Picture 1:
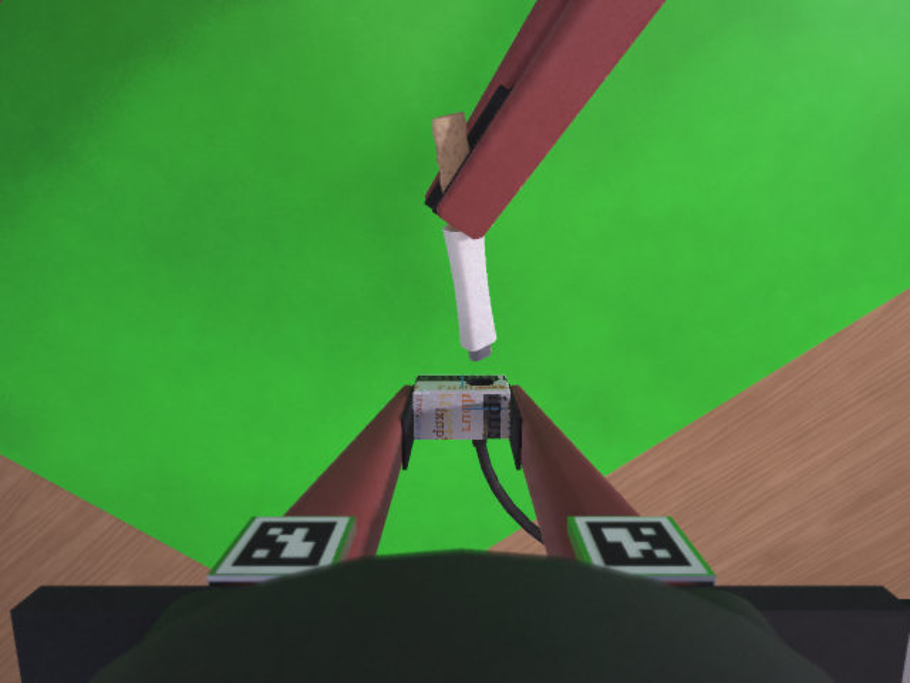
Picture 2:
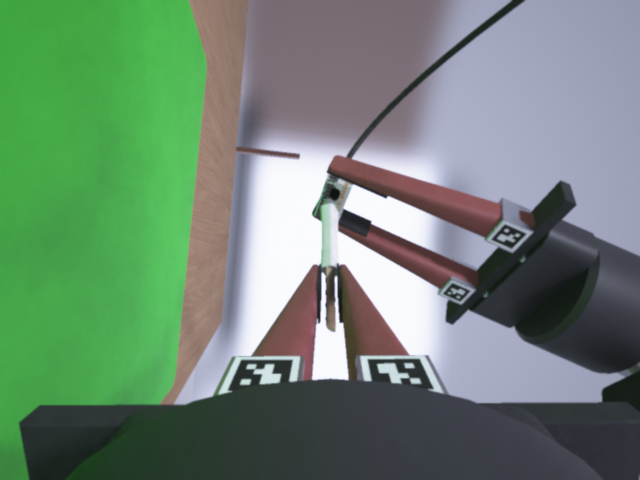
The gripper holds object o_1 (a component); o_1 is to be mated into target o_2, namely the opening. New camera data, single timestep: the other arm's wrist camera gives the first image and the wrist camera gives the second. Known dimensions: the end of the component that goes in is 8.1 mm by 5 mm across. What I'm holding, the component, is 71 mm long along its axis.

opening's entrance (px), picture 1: x=480, y=382
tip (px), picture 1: x=480, y=355
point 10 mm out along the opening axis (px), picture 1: x=480, y=352
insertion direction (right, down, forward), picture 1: [0.00, 0.96, 0.28]
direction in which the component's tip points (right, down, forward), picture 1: [0.13, 0.86, 0.50]
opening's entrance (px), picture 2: x=334, y=194
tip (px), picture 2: x=329, y=203
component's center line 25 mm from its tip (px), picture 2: x=329, y=240
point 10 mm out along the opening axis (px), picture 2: x=331, y=205
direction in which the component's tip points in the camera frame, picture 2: [0.00, -0.81, 0.58]
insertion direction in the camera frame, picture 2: [0.19, -0.68, 0.71]
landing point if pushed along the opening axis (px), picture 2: x=332, y=193
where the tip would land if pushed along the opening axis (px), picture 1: x=480, y=380

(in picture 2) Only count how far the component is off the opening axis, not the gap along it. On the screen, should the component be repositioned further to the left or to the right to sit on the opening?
It should be repositioned further to the right.

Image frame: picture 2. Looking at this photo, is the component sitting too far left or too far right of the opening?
It's sitting too far left.

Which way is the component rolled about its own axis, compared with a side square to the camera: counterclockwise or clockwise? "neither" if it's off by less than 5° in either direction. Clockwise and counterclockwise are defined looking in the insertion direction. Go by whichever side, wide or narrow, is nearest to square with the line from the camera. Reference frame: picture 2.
counterclockwise

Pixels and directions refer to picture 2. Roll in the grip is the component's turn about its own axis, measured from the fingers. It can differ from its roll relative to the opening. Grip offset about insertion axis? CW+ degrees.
-21°

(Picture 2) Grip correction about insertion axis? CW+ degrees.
+21°

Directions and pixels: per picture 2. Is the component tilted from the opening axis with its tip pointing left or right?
left

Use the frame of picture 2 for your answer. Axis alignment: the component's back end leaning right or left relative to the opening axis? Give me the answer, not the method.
right

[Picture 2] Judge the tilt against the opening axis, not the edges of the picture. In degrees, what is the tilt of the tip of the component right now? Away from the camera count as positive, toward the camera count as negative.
-9°

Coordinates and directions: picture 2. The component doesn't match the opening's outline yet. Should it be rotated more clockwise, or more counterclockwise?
It should be rotated more clockwise.

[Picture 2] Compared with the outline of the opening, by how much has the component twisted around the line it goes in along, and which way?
Anticlockwise, 36°.
